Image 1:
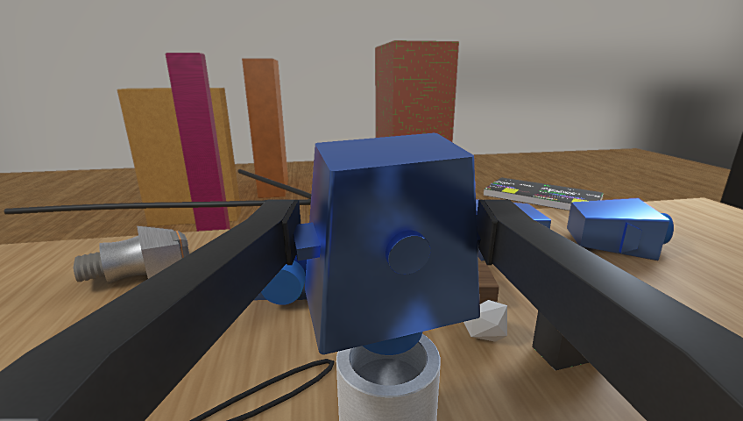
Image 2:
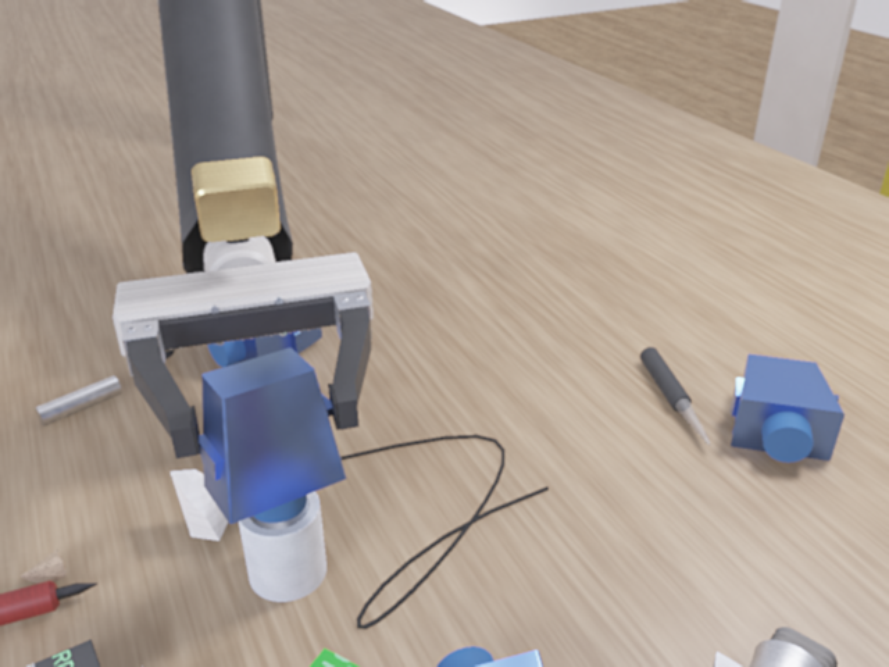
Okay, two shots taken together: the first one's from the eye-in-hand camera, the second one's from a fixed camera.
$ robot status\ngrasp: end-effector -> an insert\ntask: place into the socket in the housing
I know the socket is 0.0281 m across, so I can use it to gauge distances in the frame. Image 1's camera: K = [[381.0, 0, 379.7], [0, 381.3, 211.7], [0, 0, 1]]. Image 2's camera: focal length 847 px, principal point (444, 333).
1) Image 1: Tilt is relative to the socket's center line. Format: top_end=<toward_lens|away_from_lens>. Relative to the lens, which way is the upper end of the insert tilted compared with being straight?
top_end=toward_lens

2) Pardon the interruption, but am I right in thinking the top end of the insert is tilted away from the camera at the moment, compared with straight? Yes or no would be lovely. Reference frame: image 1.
No

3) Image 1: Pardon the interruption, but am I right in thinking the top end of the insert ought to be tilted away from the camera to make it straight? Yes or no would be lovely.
Yes

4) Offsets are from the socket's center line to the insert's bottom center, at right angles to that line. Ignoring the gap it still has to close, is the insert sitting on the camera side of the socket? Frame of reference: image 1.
No
